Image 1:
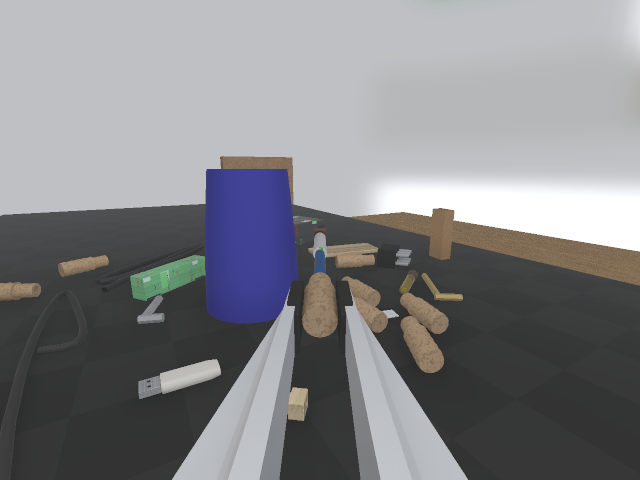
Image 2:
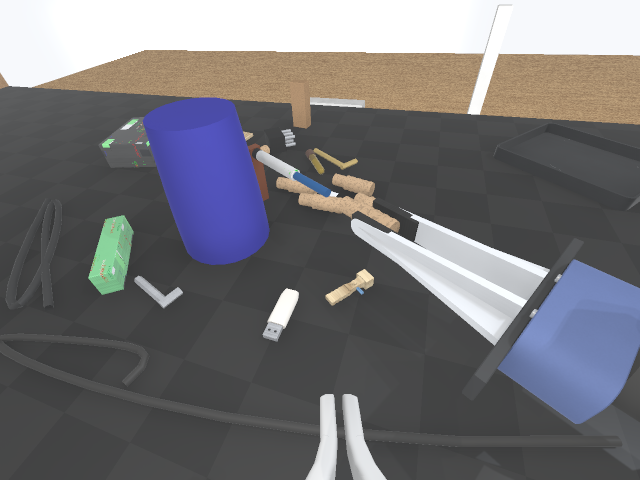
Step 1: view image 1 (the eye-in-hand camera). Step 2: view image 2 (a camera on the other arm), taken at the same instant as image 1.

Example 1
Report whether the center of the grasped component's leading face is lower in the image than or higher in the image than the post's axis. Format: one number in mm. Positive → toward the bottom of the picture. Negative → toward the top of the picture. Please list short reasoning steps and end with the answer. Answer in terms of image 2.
Leading end at (343, 203), post at (327, 193)
Gap along the axis ≈ 19.9 mm
Pushed straight on, it lands at (327, 194)
Its miss has a component of 1.1 px toward the bottom of the picture
Scale that way ≈ 1.13 px/mm
Offset = 1.1 / 1.13 = 1.0 mm
=> +1.0
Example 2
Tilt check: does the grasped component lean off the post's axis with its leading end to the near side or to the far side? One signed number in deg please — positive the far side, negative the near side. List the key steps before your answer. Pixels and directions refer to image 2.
If it were straight, the grasped component would be seen about 57° from end-on
It's seen about 57° from end-on
Its tail end leans 57 - 57 = 0°
=> 0
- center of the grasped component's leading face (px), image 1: (319, 283)
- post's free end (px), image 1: (319, 271)
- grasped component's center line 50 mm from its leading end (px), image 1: (319, 319)
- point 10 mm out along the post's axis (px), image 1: (319, 275)
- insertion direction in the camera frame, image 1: [0.00, -0.22, 0.97]
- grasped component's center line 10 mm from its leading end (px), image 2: (352, 208)
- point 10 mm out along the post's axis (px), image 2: (335, 197)
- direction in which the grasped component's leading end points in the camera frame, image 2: [-0.66, -0.48, 0.58]
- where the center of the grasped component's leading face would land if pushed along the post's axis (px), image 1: (319, 273)
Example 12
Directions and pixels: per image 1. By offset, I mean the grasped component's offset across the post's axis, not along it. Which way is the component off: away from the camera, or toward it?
away
